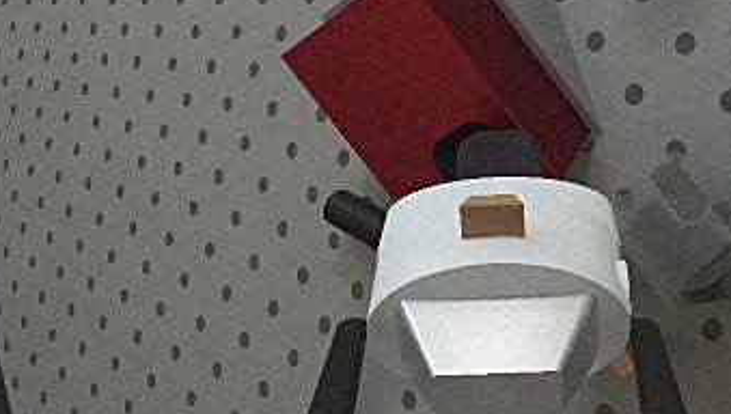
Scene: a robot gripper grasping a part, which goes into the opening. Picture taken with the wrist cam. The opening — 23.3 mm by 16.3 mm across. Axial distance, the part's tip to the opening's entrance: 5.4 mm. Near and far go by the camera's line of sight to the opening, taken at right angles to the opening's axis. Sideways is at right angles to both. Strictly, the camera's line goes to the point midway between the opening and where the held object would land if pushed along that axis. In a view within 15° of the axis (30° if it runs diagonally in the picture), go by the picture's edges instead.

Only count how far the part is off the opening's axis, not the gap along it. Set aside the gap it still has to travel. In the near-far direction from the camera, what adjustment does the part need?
Move it farther from the camera.
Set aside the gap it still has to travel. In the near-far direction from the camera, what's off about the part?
It's too near the camera.
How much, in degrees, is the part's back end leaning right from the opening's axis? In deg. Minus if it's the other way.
+18
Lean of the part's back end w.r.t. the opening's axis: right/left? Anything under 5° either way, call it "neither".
Right
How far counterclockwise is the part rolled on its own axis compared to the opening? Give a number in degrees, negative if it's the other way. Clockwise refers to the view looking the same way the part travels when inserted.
-37
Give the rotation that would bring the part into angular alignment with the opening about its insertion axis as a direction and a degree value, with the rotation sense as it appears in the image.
anticlockwise 37 deg
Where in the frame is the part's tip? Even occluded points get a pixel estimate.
(499, 153)
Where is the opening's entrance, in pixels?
(471, 156)
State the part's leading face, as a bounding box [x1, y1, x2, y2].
[459, 129, 539, 175]
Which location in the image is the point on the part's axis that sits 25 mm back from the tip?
(499, 214)
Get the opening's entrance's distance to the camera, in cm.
24.2 cm
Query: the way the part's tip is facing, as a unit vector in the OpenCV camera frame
[0.00, -0.45, 0.89]
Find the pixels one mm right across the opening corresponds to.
4.0
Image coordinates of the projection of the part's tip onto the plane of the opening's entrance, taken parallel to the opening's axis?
(507, 142)
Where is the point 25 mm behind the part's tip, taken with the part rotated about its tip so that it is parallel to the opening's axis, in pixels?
(458, 207)
